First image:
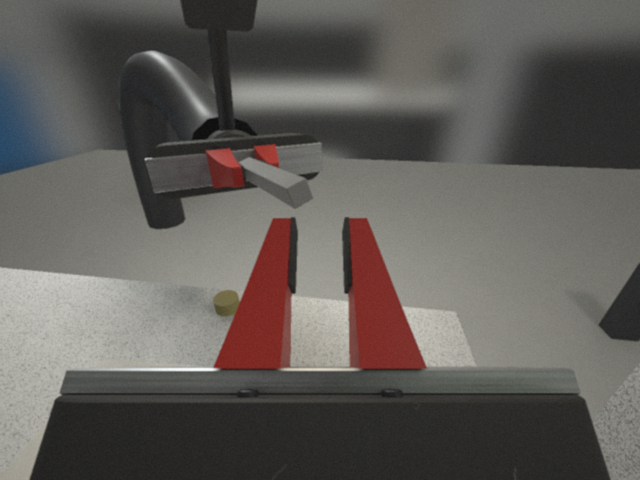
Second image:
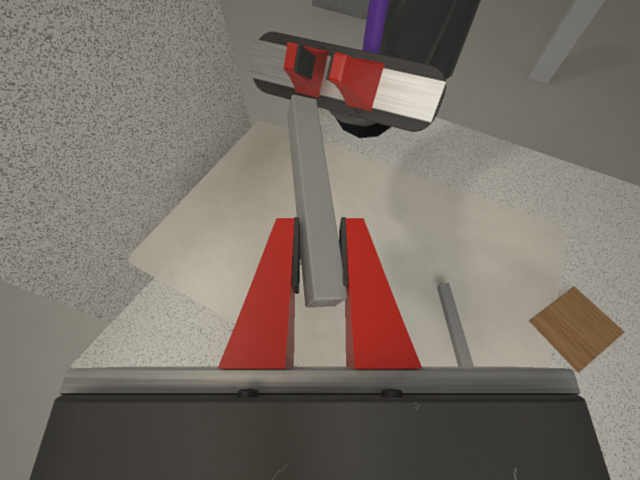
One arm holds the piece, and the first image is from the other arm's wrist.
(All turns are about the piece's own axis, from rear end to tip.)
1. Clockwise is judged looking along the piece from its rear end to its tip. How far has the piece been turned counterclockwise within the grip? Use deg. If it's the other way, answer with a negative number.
-18

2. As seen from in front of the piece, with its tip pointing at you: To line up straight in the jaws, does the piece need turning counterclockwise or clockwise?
clockwise

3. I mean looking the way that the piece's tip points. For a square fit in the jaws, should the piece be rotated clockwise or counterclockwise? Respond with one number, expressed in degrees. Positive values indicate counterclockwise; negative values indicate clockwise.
18
